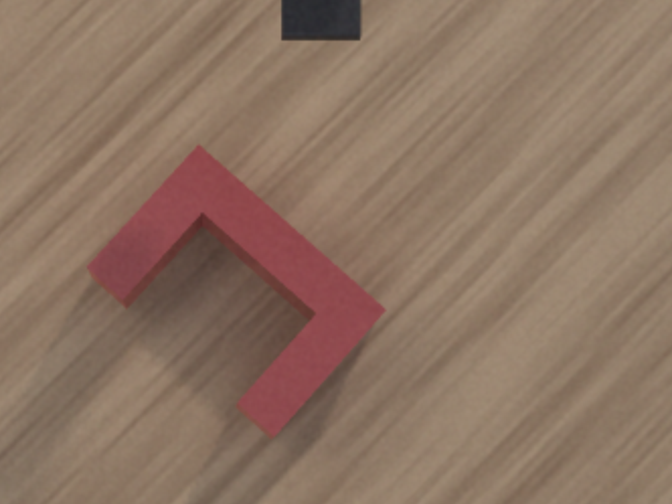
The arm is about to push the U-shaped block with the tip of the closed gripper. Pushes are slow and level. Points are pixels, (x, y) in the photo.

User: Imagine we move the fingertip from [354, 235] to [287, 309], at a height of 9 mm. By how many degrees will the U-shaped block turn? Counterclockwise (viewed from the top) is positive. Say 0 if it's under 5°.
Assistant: -28
